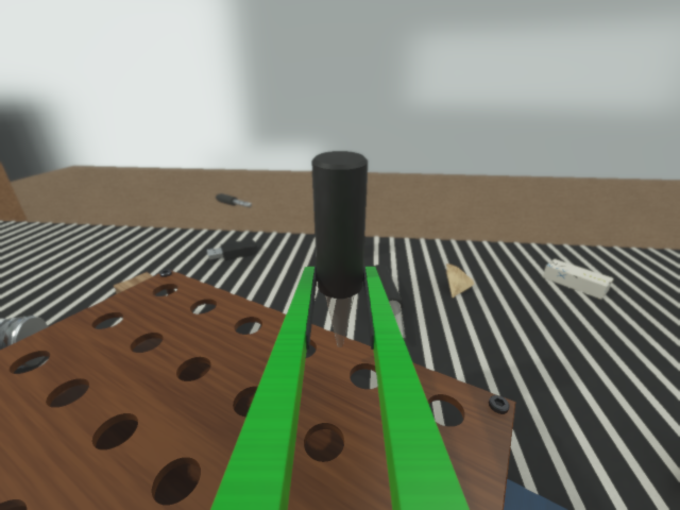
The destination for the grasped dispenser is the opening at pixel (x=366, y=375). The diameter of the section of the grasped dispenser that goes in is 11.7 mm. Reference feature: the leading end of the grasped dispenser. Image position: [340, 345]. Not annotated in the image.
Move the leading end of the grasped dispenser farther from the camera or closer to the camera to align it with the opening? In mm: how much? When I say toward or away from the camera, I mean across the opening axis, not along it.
4.6 mm closer
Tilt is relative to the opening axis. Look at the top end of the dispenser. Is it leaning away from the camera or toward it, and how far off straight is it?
Toward the camera, 4.7 degrees
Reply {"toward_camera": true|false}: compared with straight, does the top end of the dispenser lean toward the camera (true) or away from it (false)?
{"toward_camera": true}
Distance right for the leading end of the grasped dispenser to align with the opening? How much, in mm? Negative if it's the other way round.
+10.8
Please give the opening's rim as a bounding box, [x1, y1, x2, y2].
[349, 363, 382, 389]
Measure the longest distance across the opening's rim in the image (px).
33
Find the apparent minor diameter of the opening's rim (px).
26
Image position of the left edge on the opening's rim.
[349, 375]
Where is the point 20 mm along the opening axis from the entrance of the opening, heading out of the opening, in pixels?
[367, 337]
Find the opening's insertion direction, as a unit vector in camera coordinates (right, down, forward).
[0.00, 0.89, 0.46]
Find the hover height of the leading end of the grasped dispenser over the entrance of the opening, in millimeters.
11.5
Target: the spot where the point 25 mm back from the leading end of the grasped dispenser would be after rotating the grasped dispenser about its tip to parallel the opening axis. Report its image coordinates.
[340, 294]
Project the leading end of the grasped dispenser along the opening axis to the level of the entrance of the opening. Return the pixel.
[340, 366]
